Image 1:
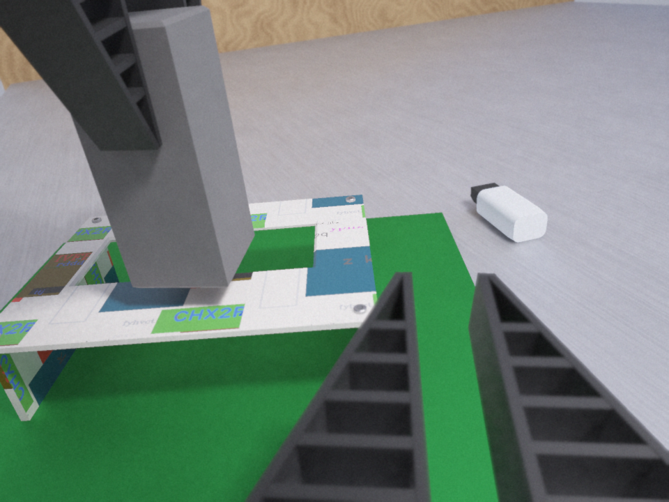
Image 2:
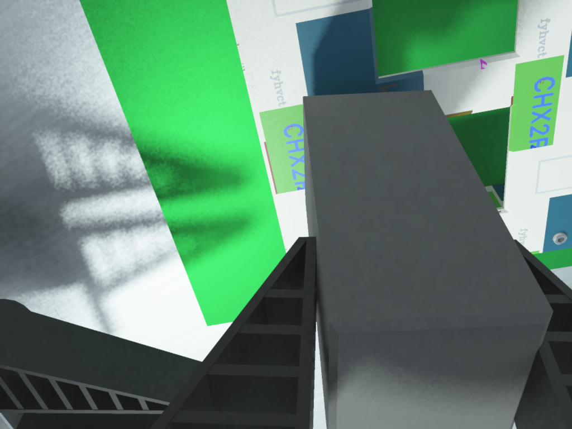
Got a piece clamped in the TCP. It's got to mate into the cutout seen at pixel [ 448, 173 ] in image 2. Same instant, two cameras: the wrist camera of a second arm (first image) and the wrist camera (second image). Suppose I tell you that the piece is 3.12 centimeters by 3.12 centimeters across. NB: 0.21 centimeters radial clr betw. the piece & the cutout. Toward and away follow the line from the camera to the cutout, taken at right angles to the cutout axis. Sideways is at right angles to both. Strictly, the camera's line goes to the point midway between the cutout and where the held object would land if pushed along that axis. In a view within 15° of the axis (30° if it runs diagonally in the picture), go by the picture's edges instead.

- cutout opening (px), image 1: (268, 245)
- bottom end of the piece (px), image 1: (198, 262)
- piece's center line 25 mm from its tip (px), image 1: (179, 194)
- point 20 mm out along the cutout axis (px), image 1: (259, 197)
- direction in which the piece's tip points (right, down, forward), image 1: [0.09, 0.85, 0.51]
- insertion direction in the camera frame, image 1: [0.09, 0.87, 0.49]
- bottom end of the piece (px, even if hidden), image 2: (363, 146)
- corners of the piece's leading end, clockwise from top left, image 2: (307, 98), (424, 92), (413, 189), (309, 194)
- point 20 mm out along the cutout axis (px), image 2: (469, 214)
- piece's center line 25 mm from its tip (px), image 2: (378, 202)
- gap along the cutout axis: 0.89 cm
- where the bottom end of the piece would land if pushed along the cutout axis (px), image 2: (358, 130)
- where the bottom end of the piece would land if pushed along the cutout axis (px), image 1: (203, 284)

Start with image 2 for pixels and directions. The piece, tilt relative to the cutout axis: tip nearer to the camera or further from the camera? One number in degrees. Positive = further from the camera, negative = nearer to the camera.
+0.9

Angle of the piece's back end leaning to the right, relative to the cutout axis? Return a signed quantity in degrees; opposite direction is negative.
-1.4

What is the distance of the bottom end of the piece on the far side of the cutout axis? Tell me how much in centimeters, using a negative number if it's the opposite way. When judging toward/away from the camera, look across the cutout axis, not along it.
-2.57

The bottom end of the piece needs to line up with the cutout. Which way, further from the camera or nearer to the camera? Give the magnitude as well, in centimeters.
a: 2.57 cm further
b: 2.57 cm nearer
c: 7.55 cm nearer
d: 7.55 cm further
a

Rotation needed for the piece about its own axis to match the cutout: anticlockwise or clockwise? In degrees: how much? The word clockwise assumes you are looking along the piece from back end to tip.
anticlockwise, 7.8 degrees

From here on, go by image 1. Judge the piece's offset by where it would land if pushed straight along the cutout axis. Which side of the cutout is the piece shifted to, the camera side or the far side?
The camera side, 18.8 mm.

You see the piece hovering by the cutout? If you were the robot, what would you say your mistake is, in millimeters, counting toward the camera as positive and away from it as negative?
+18.8 mm

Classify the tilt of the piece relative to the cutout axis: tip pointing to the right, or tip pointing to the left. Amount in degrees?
right, 0.9 degrees
